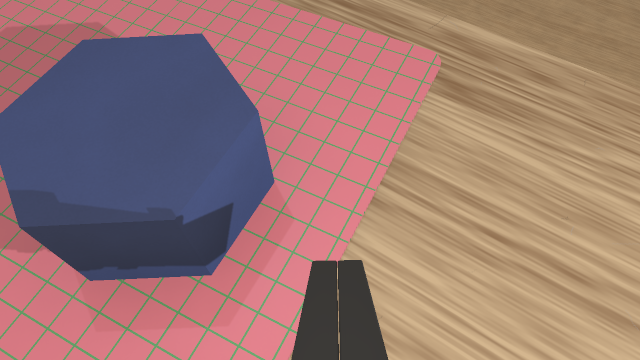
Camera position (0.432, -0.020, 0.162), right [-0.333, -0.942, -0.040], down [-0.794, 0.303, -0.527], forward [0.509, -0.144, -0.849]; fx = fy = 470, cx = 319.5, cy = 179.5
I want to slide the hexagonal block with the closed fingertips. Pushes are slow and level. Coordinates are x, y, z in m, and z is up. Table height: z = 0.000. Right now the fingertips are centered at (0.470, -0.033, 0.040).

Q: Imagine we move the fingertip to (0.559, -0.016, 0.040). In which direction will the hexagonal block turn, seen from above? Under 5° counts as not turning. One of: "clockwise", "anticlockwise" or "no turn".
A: anticlockwise
